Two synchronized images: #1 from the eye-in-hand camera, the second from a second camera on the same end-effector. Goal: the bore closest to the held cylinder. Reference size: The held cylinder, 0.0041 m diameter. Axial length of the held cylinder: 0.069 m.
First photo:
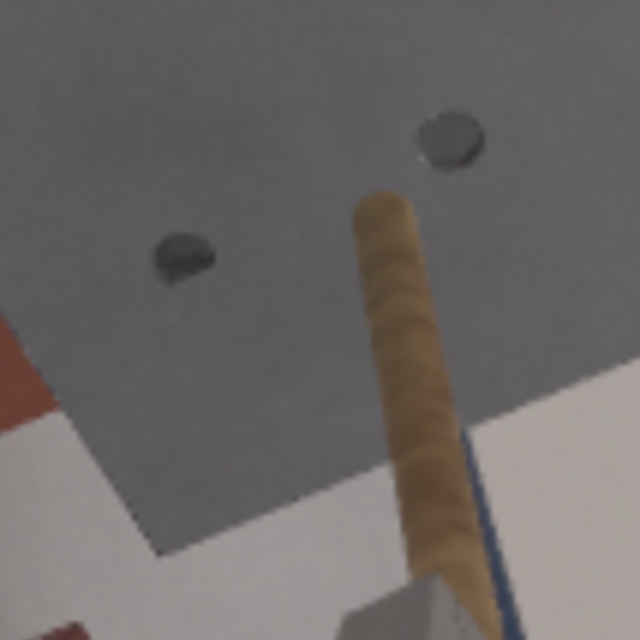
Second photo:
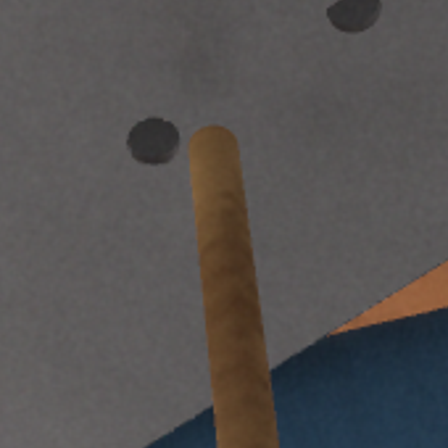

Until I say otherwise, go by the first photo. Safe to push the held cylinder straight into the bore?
No. Swing the held cylinder's tail end 4 deg further from the camera, pivoting on its leading end. Shift the held cylinder 5.1 mm to the right and 1.3 mm nearer to the camera. Then slide it straight in.
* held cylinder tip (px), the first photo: [383, 219]
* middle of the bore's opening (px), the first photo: [449, 141]
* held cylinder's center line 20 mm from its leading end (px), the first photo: [409, 363]
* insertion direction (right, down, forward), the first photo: [-0.01, -0.51, 0.86]
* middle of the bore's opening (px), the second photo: [154, 142]
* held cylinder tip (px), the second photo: [213, 147]
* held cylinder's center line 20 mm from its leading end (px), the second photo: [229, 287]
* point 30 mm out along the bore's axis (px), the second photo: [173, 326]
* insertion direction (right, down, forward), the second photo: [-0.01, -0.51, 0.86]
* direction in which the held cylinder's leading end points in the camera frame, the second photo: [-0.01, -0.57, 0.82]
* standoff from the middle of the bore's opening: 6.8 mm
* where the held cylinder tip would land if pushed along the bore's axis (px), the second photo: [207, 110]
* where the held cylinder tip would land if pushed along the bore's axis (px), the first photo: [377, 169]
